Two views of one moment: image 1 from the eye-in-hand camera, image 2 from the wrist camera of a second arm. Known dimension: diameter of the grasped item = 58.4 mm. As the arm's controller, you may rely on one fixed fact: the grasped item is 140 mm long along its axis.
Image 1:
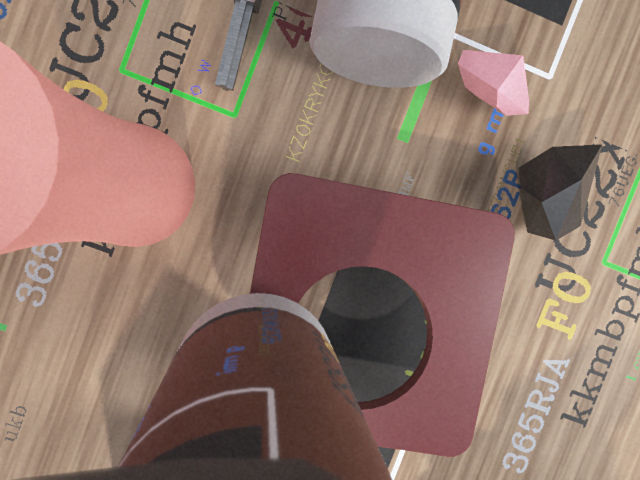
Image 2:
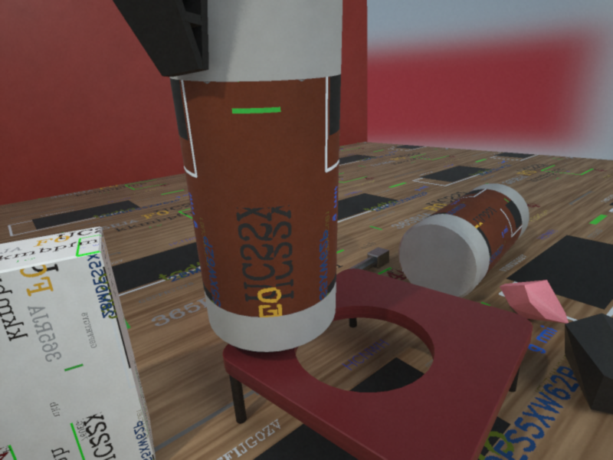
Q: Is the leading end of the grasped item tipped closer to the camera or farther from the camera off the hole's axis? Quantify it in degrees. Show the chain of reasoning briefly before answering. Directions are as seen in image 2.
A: If it were straight, the grasped item would be seen about 59° from end-on
It's seen about 52° from end-on
Its tail end leans 59 - 52 = 7° closer to the camera, so its leading end points farther from the camera
So: farther, 7°
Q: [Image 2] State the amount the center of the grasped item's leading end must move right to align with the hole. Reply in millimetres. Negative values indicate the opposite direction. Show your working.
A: Leading end at (273,309), hole at (362,341)
Gap along the axis ≈ 9.5 mm
Pushed straight in, it lands at (274,326)
Its miss has a component of 86.7 px left
Scale that way ≈ 2.18 px/mm
Offset = 86.7 / 2.18 = 39.8 mm
So: 39.8
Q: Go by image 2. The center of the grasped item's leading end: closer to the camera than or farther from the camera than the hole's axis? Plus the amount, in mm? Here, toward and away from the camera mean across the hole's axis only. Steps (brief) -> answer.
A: Image 2: leading end at (273,309), hole at (362,341)
Image 1: leading end at (256,366), hole at (361,338)
Let g be the gap along the axis, d the offset away from image 2's camera, and s the offset to the right in image 2
s ≈ -39.7 mm
In image 2 it looks 13.0 mm out along the axis: 0.81 g + 0.59 d + 0.08 s = 13.0
In image 1 it looks -9.9 mm out along the axis: 0.34 g - 0.94 d - 0.02 s = -9.9
Solving: g = 9.2 mm, d = 14.7 mm
So: farther, 14.7 mm
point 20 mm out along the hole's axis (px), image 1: (370,355)
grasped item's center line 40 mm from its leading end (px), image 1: (255,429)
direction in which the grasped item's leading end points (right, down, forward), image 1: [-0.15, -0.13, 0.98]
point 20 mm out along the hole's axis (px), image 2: (362,301)
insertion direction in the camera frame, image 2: [0.06, 0.94, 0.34]
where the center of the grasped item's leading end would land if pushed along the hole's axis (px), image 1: (259,357)
